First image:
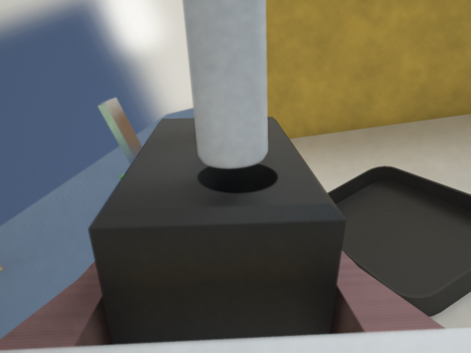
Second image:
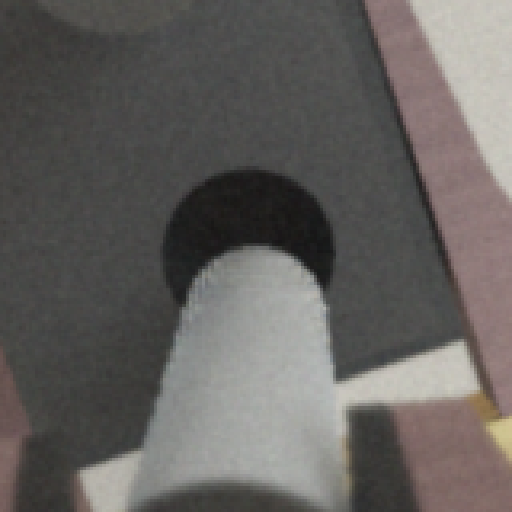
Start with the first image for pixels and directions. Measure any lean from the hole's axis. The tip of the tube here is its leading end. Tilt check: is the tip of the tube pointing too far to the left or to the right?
right
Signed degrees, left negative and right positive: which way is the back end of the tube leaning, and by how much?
-3°
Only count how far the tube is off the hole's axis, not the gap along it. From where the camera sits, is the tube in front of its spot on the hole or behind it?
in front
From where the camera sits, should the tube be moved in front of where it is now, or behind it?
behind
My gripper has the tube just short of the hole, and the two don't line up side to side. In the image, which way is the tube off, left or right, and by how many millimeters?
Left, 0.7 mm
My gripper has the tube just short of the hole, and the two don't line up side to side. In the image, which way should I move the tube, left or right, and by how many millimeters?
Right, 0.7 mm
